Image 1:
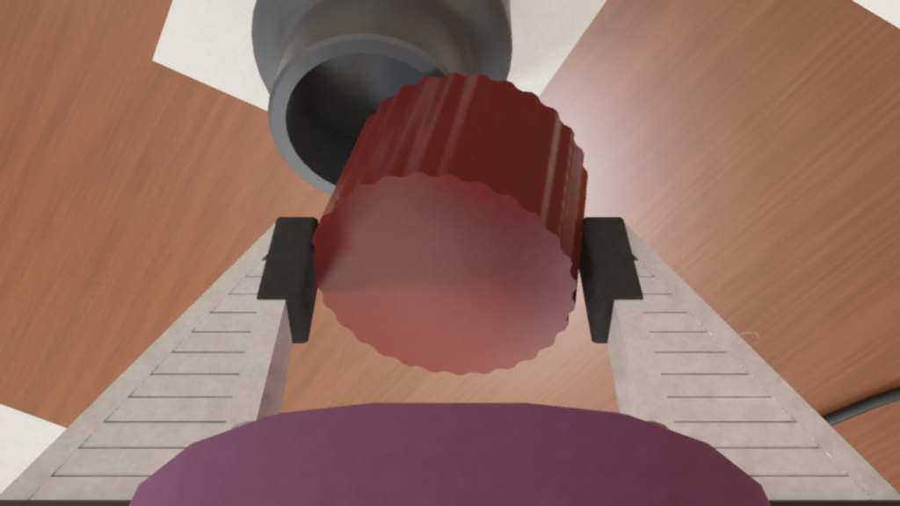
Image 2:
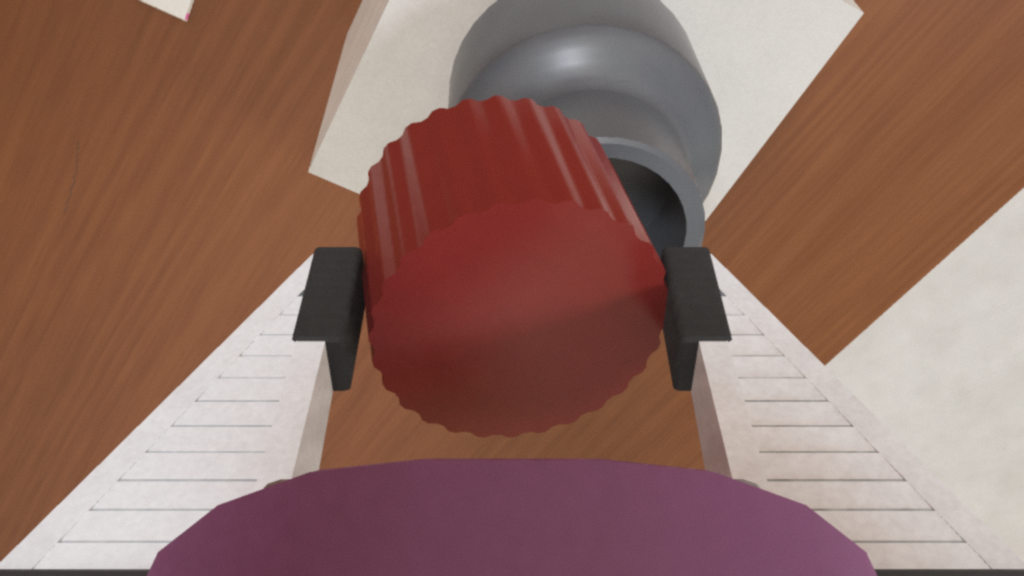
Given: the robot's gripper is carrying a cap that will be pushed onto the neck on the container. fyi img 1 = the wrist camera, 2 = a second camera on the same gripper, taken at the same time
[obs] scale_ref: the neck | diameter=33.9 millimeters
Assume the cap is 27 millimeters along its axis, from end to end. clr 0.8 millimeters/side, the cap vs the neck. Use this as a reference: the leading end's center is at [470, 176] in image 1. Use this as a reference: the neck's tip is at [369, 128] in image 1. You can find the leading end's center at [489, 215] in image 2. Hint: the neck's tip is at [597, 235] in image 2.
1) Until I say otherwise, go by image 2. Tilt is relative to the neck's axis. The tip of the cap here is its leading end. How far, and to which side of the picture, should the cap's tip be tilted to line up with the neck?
9° to the right
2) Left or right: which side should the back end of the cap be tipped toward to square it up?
Left
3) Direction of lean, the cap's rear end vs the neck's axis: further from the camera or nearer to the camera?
Further
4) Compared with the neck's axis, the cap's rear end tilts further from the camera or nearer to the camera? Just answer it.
Further
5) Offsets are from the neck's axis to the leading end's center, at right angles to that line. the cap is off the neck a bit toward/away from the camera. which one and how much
toward, 8 mm
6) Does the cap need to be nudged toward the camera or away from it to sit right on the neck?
Away from it
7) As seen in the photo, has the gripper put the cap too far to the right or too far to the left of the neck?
It has put it too far to the left.
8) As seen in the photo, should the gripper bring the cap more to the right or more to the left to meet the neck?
It should bring it more to the right.
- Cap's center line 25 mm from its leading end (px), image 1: [442, 275]
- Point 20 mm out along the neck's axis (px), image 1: [356, 203]
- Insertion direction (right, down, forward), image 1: [0.03, -0.67, 0.74]
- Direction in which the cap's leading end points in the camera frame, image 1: [0.18, -0.64, 0.75]
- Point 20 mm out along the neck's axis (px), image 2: [611, 314]
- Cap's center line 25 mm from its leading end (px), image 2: [520, 320]
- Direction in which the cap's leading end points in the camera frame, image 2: [-0.18, -0.60, 0.78]
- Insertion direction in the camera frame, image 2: [-0.03, -0.59, 0.81]
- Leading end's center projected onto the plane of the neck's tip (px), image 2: [489, 200]
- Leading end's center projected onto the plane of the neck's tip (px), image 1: [470, 162]
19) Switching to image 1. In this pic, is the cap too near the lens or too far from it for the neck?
Too far
